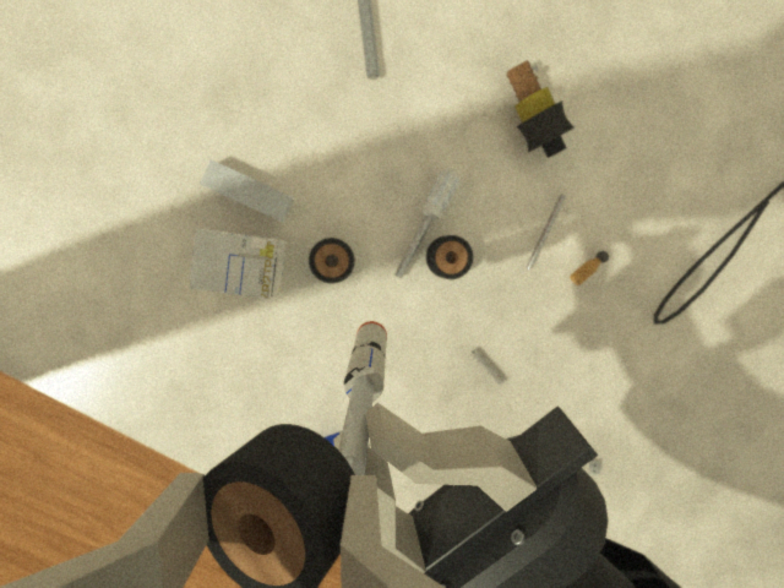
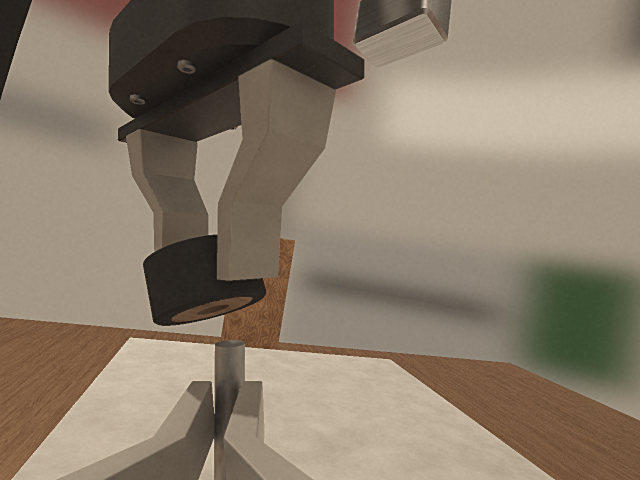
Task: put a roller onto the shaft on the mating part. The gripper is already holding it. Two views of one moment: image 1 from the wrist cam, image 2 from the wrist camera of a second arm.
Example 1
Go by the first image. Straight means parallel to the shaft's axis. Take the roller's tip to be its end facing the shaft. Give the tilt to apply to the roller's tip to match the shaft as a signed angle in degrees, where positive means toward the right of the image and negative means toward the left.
-22°
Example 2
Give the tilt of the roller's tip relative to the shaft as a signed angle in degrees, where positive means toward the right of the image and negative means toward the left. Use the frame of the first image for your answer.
+22°
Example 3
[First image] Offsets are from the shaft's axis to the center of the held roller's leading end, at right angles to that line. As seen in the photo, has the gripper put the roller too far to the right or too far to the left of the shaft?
It has put it too far to the left.
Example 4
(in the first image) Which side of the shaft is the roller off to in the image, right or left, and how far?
Left, 11.7 mm
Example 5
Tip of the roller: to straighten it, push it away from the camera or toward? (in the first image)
Away
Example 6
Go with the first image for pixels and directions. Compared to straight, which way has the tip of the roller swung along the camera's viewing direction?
Toward the camera
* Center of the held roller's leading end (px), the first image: (303, 485)
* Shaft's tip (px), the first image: (349, 470)
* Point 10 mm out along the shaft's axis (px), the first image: (346, 492)
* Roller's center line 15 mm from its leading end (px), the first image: (268, 521)
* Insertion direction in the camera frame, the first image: [0.01, -0.22, 0.98]
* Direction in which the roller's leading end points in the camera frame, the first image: [0.39, -0.21, 0.90]
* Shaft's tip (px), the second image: (230, 343)
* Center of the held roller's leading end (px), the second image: (213, 309)
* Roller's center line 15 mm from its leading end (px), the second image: (203, 267)
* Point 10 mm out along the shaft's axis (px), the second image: (230, 311)
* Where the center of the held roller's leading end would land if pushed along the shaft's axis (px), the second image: (212, 336)
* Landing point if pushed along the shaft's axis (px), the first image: (309, 466)
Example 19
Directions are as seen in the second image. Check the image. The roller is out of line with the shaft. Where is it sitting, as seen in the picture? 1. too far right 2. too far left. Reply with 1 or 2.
2
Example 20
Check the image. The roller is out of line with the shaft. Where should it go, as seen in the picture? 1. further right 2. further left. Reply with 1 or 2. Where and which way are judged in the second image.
1
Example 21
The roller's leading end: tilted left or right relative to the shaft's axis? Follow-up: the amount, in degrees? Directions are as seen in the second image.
Right, 13°
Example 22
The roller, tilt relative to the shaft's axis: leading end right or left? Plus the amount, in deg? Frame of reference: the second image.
Right, 13°
